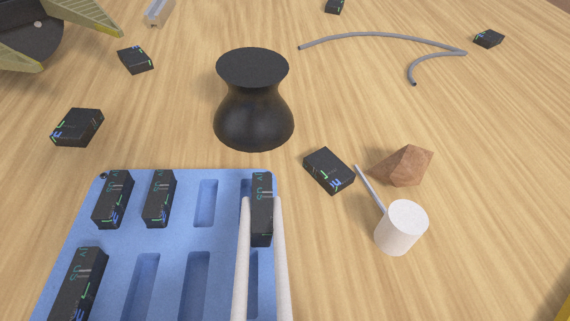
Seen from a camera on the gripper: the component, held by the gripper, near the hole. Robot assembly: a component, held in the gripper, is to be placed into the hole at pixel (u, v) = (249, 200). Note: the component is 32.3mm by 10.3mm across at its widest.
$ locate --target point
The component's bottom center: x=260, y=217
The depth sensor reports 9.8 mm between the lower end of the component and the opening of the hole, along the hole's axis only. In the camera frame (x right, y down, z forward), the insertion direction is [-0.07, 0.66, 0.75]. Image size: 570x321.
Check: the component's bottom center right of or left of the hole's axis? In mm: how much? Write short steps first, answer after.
Bottom at x=260, y=217, hole at x=249, y=200
Gap along the axis ≈ 9.8 mm
Pushed straight in, it lands at x=260, y=226
Its miss has a component of 10.6 px right
Scale that way ≈ 1.73 px/mm
Offset = 10.6 / 1.73 = 6.1 mm
=> Right, 6.1 mm
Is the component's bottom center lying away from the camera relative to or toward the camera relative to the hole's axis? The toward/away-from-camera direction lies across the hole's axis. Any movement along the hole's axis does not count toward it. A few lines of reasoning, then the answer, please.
Bottom at x=260, y=217, hole at x=249, y=200
Gap along the axis ≈ 9.8 mm
Pushed straight in, it lands at x=260, y=226
Its miss has a component of 26.2 px toward the camera
Scale that way ≈ 1.51 px/mm
Offset = 26.2 / 1.51 = 17.4 mm
=> Toward
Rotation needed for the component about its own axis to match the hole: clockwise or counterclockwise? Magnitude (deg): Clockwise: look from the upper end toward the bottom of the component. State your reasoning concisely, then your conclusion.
Across its bottom, its midline runs from x=251, y=217 to x=270, y=217
Matched to the hole, that would run from x=251, y=217 to x=270, y=217
So it's rolled about 0°
=> 0 degrees
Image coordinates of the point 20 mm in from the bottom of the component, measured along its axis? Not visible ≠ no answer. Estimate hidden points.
x=262, y=201
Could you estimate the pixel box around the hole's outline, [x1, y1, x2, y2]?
[238, 178, 258, 226]
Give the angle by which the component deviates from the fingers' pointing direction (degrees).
62 degrees
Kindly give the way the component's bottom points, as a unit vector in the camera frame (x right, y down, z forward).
[-0.12, 0.58, 0.81]
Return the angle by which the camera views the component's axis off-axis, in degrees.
24 degrees
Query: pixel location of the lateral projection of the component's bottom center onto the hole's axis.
x=248, y=191
